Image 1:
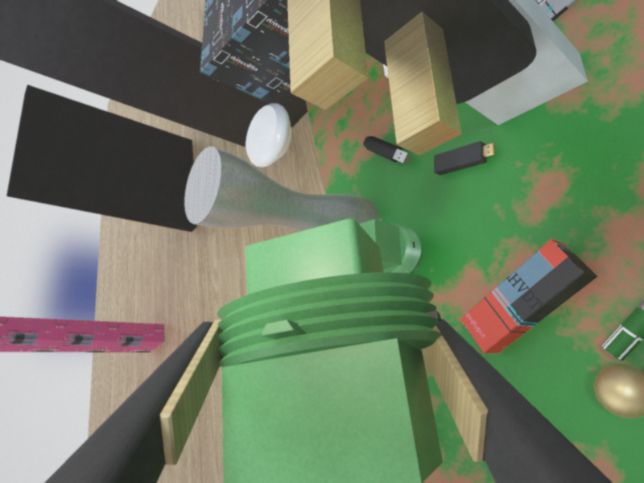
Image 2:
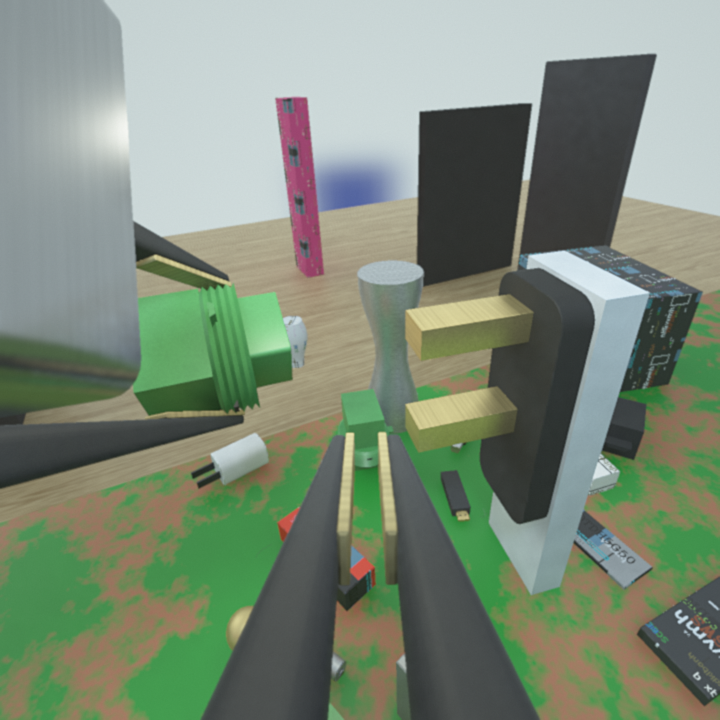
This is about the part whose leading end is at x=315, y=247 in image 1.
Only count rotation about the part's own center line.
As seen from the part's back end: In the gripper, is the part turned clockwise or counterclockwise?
Counterclockwise

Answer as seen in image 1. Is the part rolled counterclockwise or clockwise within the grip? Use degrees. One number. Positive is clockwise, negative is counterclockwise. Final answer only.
-22

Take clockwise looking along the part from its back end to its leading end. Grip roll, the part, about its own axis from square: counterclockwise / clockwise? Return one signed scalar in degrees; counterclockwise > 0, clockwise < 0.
22
